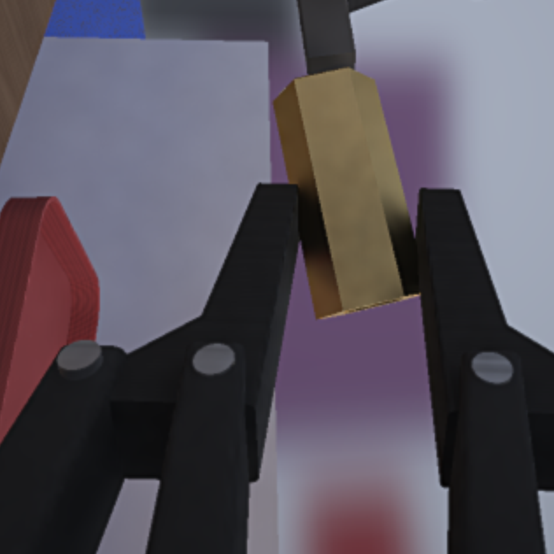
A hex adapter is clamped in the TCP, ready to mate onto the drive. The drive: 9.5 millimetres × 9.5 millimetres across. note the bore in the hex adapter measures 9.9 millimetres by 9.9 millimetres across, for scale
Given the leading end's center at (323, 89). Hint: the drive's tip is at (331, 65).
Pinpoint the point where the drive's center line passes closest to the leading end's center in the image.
(334, 88)
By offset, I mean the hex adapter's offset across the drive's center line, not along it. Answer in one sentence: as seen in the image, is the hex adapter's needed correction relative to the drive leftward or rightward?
Its needed correction is rightward.
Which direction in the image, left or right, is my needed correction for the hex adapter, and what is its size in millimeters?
Right, 2.2 mm
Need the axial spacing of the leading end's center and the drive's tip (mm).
4.9 mm
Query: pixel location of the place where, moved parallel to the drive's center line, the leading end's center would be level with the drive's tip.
(320, 65)
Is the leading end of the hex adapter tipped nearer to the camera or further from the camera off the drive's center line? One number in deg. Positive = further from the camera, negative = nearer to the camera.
0
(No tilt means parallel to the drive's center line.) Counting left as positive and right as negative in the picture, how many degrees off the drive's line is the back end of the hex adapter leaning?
-4°
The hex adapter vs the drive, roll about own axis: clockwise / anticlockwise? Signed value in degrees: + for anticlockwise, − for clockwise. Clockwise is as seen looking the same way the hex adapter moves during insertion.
2
